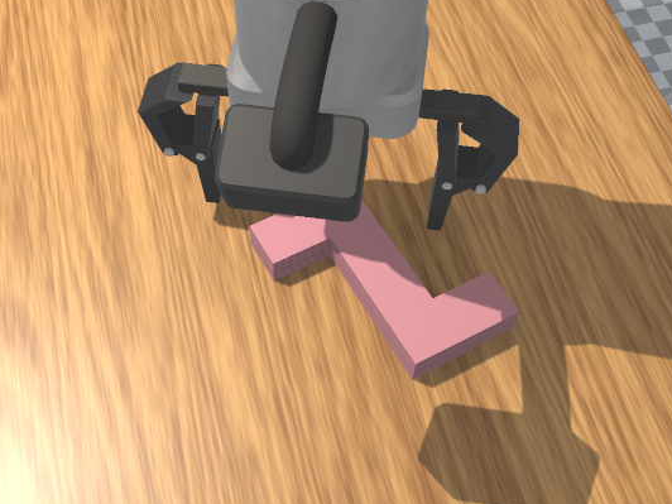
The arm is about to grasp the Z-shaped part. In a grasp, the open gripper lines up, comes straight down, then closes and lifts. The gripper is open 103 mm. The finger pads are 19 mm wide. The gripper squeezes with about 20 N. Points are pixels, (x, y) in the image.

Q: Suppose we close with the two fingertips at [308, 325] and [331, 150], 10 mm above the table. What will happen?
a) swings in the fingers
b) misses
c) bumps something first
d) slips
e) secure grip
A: e
